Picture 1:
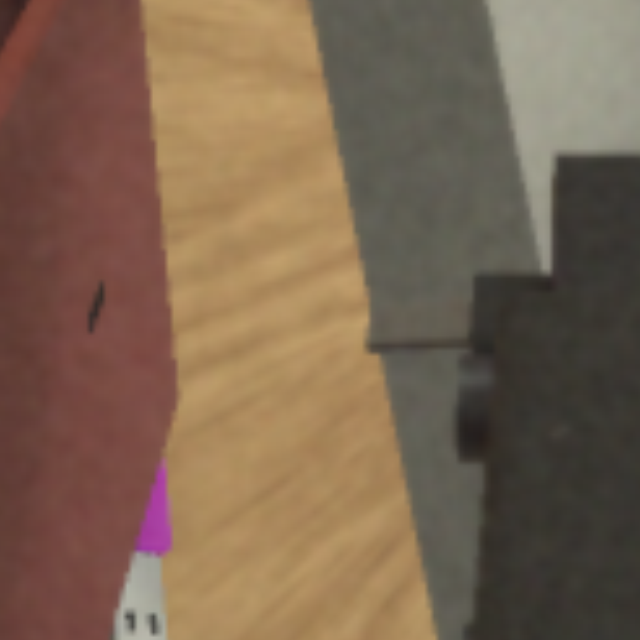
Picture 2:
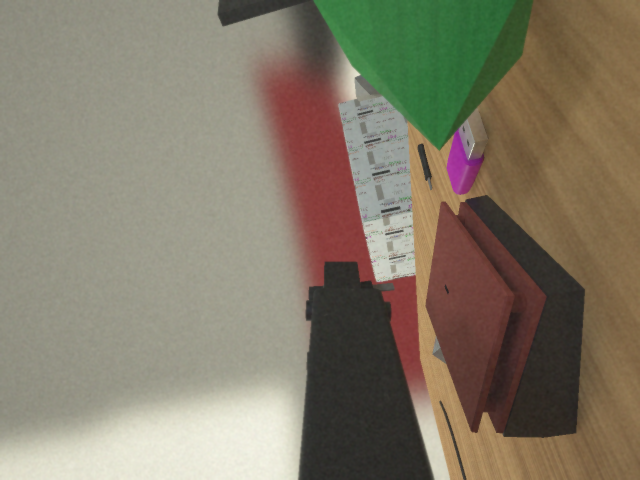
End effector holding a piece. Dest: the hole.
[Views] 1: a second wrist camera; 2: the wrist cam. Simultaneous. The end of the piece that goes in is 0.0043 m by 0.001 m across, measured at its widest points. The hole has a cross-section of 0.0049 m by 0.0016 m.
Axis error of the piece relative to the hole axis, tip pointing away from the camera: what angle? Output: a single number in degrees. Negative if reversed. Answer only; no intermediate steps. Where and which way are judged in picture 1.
+5
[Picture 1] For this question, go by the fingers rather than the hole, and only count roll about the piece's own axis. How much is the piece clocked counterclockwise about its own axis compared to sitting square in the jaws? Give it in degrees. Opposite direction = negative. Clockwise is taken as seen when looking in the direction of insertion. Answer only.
+6
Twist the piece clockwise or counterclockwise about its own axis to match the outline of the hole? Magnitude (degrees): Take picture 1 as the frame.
Clockwise, 6°
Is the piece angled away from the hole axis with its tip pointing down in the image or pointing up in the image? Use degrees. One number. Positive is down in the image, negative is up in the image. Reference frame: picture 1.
+5
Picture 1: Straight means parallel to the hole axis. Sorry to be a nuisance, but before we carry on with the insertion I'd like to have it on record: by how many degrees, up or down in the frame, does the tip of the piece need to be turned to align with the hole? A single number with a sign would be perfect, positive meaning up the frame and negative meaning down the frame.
+5°
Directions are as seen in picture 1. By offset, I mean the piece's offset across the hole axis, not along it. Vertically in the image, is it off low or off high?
Low
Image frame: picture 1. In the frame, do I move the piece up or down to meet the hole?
up
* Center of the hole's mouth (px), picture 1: (96, 307)
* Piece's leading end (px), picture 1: (369, 329)
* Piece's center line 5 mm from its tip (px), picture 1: (444, 324)
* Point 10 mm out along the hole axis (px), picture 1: (248, 309)
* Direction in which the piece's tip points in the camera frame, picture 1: [-0.99, 0.08, 0.10]
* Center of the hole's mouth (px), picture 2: (446, 289)
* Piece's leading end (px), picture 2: (393, 286)
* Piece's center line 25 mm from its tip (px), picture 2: (319, 293)
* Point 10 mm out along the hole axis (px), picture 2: (416, 289)
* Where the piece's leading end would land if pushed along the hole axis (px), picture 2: (447, 287)
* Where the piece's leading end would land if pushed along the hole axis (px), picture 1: (96, 326)
